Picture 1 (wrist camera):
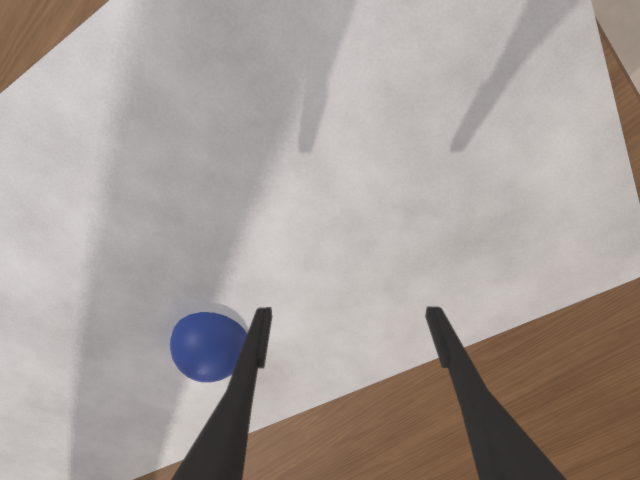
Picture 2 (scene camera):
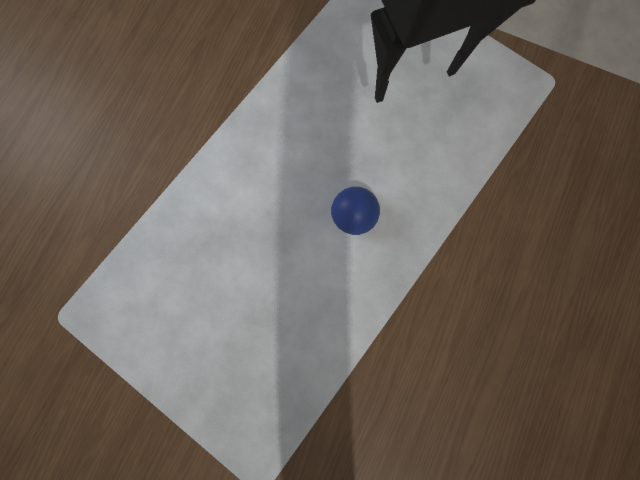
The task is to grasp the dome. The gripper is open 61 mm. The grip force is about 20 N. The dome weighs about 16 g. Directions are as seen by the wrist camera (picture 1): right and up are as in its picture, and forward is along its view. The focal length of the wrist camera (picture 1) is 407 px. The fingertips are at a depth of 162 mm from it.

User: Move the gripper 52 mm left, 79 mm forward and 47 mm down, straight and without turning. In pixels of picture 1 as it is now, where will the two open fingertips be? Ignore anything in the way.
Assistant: [200, 366] and [302, 366]

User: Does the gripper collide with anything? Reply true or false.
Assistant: true

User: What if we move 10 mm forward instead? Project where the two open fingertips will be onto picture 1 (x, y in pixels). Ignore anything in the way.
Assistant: [274, 307] and [419, 306]

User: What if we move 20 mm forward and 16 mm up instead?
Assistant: [277, 268] and [413, 267]

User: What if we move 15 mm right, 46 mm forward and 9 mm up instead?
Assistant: [311, 277] and [431, 276]
